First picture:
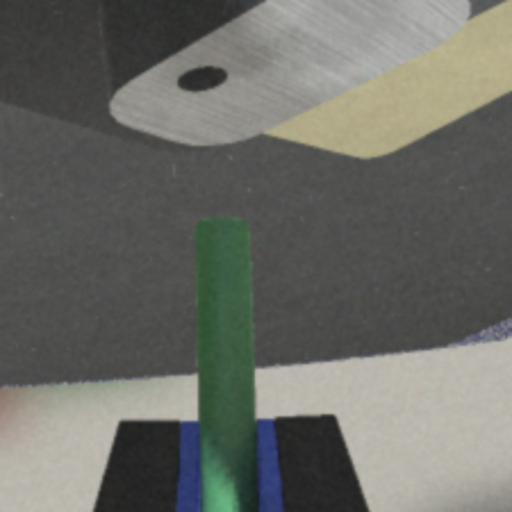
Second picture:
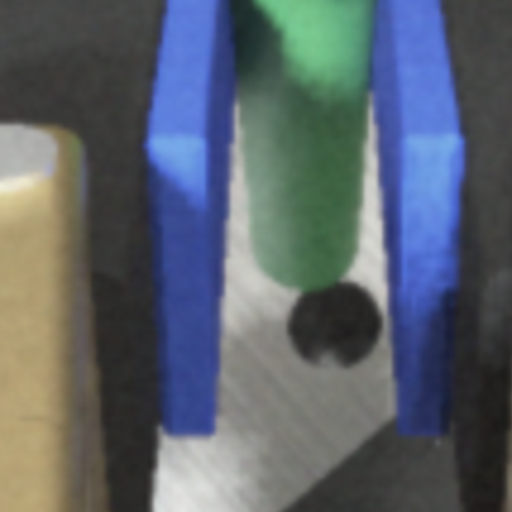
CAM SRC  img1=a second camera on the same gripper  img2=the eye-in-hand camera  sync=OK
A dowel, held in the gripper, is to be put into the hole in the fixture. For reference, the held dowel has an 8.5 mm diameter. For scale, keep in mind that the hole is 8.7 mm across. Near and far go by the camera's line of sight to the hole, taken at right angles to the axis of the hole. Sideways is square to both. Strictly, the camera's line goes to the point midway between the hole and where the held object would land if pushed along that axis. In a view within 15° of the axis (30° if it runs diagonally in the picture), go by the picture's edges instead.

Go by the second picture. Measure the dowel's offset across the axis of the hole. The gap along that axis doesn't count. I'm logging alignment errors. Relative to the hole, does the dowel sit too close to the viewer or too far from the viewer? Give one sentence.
It sits too close to the viewer.

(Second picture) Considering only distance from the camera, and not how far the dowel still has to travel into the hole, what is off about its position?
It is too close to the camera

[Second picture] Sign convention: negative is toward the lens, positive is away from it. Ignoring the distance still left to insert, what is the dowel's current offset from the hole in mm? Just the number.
-1.9

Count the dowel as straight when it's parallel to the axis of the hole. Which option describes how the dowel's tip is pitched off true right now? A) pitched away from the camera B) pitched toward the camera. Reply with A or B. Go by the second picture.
A

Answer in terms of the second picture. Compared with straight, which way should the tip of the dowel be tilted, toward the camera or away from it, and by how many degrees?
Toward the camera, 3.5°

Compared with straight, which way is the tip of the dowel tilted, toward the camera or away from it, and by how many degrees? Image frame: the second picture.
Away from the camera, 3.5°

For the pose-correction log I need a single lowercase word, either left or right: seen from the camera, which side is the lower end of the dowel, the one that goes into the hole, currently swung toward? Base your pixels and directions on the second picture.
left

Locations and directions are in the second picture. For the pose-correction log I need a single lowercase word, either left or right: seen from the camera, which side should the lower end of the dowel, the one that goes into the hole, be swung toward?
right
